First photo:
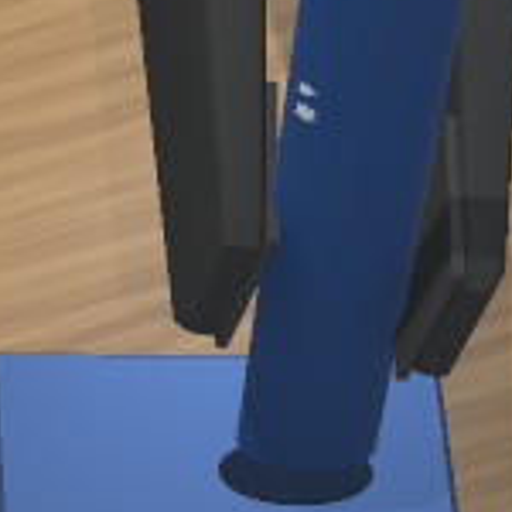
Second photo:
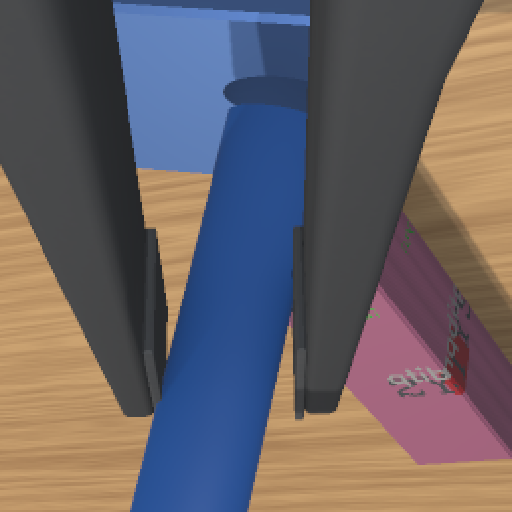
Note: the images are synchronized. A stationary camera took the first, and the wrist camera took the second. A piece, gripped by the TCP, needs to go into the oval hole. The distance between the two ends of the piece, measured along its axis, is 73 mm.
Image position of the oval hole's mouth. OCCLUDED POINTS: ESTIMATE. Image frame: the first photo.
(296, 471)

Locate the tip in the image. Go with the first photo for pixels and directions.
(306, 442)

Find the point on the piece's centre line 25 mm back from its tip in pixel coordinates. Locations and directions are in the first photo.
(332, 291)

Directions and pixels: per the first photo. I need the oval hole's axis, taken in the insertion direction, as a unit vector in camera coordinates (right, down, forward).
[-0.09, 0.63, 0.78]

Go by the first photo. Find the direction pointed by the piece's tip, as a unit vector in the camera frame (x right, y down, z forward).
[-0.04, 0.55, 0.83]

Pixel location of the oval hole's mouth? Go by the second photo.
(280, 97)

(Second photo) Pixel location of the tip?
(279, 119)

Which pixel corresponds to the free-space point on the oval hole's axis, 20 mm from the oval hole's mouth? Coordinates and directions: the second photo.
(254, 234)

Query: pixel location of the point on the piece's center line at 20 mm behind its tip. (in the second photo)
(245, 267)

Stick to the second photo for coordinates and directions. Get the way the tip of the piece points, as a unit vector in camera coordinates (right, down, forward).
[0.20, -0.93, 0.31]

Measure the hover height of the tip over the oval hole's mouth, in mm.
3.9

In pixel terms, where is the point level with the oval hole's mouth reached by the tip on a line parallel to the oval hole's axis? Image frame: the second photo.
(284, 94)

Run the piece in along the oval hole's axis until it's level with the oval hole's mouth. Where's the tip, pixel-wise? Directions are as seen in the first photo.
(301, 467)

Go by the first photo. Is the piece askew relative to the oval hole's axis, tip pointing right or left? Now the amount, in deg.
2° right

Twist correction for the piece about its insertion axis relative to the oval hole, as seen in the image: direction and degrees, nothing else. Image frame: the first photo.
counterclockwise 4°

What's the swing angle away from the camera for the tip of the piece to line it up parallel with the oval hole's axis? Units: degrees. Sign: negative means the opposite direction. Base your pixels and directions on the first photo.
-6

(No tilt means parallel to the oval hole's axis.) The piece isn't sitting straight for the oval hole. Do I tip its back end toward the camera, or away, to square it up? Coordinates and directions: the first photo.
Away

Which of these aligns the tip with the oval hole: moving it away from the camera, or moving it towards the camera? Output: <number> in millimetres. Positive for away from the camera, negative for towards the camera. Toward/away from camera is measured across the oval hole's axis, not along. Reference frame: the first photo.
-0.6

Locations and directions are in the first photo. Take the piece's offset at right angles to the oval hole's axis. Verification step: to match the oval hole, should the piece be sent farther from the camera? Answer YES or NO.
NO

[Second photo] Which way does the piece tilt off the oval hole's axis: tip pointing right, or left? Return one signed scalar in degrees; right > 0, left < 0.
+2

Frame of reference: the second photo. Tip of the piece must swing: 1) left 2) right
1
